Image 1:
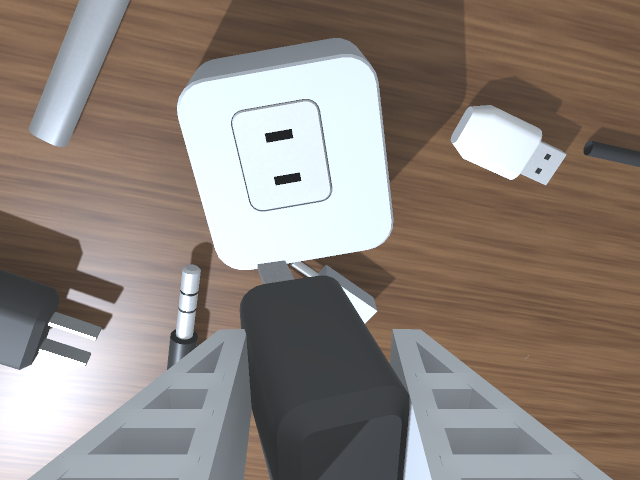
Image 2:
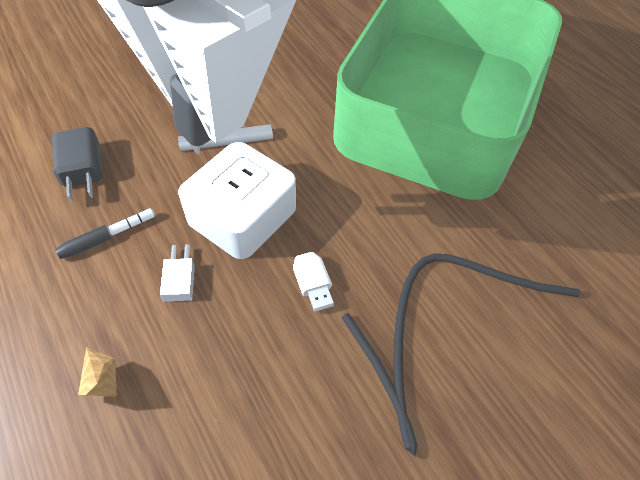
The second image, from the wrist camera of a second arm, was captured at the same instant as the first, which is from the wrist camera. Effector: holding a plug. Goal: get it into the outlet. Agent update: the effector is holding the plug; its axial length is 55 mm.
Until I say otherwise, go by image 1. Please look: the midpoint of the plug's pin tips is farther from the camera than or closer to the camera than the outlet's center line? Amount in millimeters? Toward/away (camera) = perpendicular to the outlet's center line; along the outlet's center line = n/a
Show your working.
Image 1: tip at (272,288), outlet at (283,157)
Image 2: tip at (204,144), outlet at (240,178)
Let g be the gap along the axis, d the offset away from image 1's camera, and s the offset to the right in image 1
s ≈ -2.7 mm
In image 1 it looks 29.6 mm out along the axis: 0.33 g + 0.94 d + 0.03 s = 29.6
In image 2 it looks 20.6 mm out along the axis: 0.65 g - 0.39 d - 0.66 s = 20.6
Solving: g = 39.6 mm, d = 17.7 mm
Answer: Farther, 17.7 mm
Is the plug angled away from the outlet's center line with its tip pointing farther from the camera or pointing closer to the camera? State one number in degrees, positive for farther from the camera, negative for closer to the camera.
1
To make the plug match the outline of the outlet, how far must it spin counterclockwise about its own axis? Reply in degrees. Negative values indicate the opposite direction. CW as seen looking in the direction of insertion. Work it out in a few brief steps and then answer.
Across its tip, its midline runs from (258,290) to (285,286)
Matched to the outlet, that would run from (258,292) to (285,284)
So it's rolled about 9° clockwise
Answer: 9
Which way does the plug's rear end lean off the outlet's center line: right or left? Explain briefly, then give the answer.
Tip at (272,288)
50 mm back along its center line: (341,454)
If it were straight, that would be at (268,467)
The difference has a component of 72.5 px right
At about 6.6 px/mm, that's 72.5 / 6.6 = 11.0 mm
Its rear end leans asin(11.0 / 50) = 13° that way, so its tip points left
Answer: Right
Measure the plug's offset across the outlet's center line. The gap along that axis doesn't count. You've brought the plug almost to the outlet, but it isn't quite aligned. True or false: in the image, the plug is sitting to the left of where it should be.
True
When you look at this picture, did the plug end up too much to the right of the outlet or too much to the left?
left
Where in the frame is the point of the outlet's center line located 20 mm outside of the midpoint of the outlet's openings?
(284,184)
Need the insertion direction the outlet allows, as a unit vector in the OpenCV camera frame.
[-0.06, -0.46, 0.89]
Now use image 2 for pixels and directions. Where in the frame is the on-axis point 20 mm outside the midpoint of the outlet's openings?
(237,156)
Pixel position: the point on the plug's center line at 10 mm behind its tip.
(204,134)
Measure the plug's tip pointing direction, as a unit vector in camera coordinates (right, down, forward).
[-0.19, 0.41, 0.89]
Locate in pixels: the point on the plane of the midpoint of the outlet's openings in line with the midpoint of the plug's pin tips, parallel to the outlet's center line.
(214,190)
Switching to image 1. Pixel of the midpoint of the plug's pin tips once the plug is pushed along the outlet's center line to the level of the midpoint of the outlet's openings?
(273,215)
